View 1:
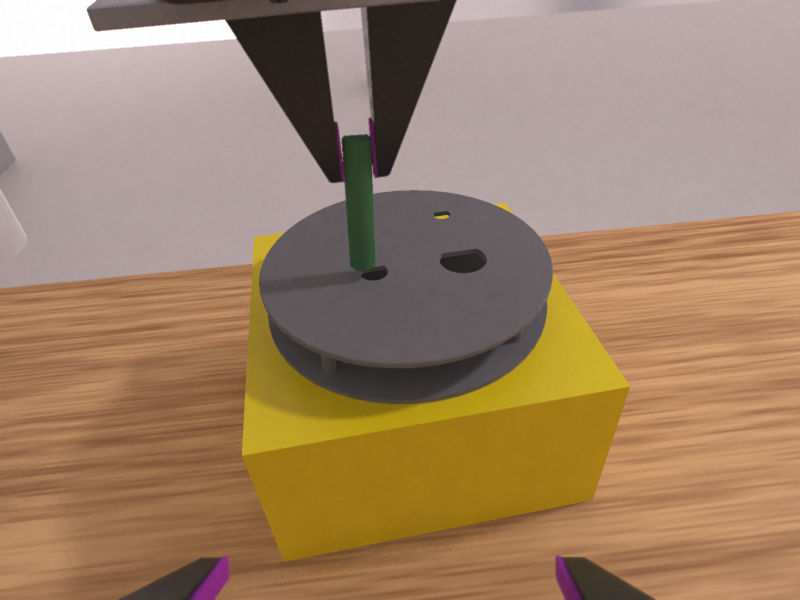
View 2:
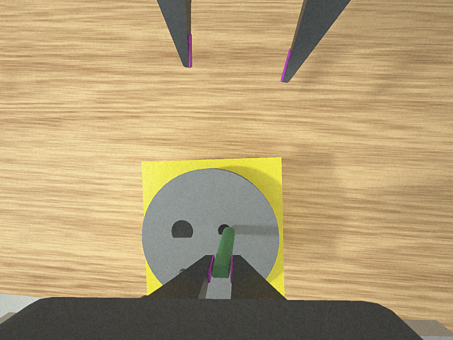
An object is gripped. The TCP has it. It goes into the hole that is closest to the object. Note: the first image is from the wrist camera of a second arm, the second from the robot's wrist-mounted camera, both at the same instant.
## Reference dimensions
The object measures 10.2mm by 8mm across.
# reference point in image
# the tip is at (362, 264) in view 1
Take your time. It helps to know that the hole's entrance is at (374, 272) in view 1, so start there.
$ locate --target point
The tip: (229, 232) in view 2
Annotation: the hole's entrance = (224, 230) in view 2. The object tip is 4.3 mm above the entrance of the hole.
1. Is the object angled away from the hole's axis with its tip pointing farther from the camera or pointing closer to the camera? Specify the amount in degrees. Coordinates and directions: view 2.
4° closer
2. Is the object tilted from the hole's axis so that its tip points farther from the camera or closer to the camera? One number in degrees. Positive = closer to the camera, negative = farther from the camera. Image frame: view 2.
4
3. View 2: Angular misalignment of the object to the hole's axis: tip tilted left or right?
Right
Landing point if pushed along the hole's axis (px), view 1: (363, 273)
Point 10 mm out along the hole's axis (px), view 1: (372, 251)
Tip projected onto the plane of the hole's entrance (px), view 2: (229, 230)
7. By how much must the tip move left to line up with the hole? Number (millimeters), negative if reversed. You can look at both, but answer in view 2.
4.1
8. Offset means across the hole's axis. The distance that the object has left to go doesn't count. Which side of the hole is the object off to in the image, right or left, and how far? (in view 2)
Right, 4.1 mm
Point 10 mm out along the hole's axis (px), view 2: (223, 235)
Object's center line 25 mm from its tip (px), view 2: (225, 248)
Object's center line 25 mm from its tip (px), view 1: (359, 207)
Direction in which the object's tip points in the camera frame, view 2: [0.11, -0.09, 0.99]
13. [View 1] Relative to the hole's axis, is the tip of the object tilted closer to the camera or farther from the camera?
Closer
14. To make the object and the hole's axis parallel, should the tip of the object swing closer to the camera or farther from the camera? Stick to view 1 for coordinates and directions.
Farther
